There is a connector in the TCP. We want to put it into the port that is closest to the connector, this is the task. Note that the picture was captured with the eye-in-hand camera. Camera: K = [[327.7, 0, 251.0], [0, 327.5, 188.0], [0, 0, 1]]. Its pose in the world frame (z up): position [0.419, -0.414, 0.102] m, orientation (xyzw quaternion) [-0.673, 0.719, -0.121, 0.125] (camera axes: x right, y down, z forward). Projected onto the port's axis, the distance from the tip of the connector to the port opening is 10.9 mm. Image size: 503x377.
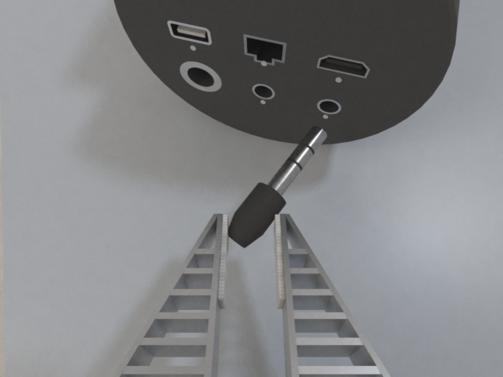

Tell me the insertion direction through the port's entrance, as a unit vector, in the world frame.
[0.94, -0.34, 0.00]

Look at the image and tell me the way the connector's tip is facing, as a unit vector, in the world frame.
[0.76, -0.65, 0.03]

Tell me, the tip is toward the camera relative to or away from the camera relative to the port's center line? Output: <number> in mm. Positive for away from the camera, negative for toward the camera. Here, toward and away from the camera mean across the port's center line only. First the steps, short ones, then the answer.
Tip at x=320, y=130, port at x=329, y=106
Gap along the axis ≈ 10.9 mm
Pushed straight in, it lands at x=326, y=105
Its miss has a component of 0.8 px toward the camera
Scale that way ≈ 1.63 px/mm
Offset = 0.8 / 1.63 = 0.5 mm
So: -0.5

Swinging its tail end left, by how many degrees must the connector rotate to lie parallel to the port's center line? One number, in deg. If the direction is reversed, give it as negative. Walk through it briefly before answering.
Tip at x=320, y=130
50 mm back along its center line: x=235, y=240
If it were straight, that would be at x=287, y=266
The difference has a component of 56.7 px left
At about 3.14 px/mm, that's 56.7 / 3.14 = 18.1 mm
Its tail end leans asin(18.1 / 50) = 21° that way, so its tip points right
So: -21

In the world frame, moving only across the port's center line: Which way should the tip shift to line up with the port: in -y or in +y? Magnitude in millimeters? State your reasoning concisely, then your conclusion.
Move right ≈ 0.8 mm, along [-0.34, -0.94, 0.06]
Move away from the camera ≈ 0.5 mm, along [-0.02, -0.05, -1.00]
y: 0.8 × -0.94 + 0.5 × -0.05 = -0.8 mm
So: 0.8 mm -y

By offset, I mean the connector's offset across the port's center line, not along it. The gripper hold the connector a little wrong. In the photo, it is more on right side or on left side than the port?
Left side

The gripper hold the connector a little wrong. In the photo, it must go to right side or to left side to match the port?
Right side

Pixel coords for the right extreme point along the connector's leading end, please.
x=326, y=133

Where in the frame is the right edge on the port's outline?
x=338, y=108

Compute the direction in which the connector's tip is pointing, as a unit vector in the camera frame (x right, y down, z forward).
[0.60, -0.76, 0.24]

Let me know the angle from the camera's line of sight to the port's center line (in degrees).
54

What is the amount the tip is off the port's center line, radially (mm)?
1.0
